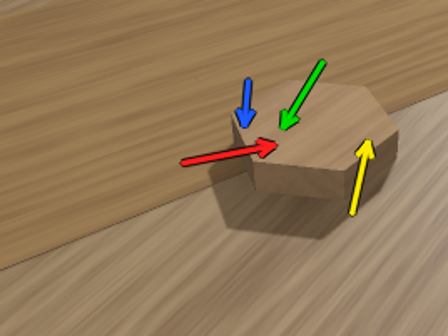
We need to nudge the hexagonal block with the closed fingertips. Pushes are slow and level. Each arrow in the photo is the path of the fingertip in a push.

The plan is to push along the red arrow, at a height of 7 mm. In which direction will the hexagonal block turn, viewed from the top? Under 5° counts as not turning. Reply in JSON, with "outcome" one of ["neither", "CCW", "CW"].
{"outcome": "neither"}

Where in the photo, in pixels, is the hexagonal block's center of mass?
[313, 135]

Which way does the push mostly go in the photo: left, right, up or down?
right

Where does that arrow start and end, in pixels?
From [183, 163] to [273, 145]
